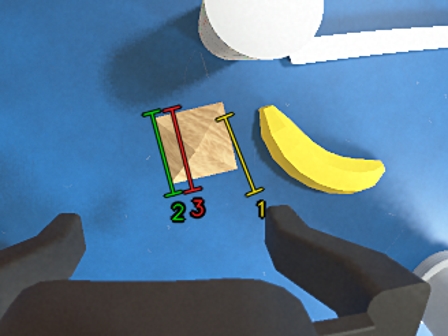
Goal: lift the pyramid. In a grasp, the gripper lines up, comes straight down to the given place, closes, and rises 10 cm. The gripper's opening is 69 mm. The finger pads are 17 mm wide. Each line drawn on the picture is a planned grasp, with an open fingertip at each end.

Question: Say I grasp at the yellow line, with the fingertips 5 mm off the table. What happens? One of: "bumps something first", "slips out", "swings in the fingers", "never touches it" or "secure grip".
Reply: bumps something first
